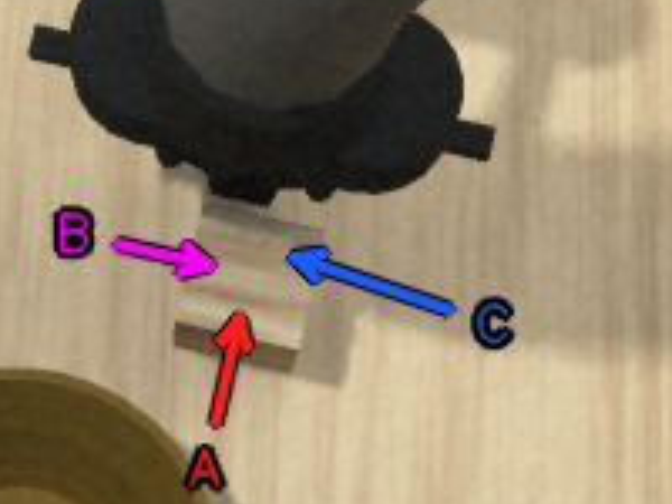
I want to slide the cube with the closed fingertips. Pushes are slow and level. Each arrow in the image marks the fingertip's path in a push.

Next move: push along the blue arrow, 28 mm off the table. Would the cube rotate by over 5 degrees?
Yes.
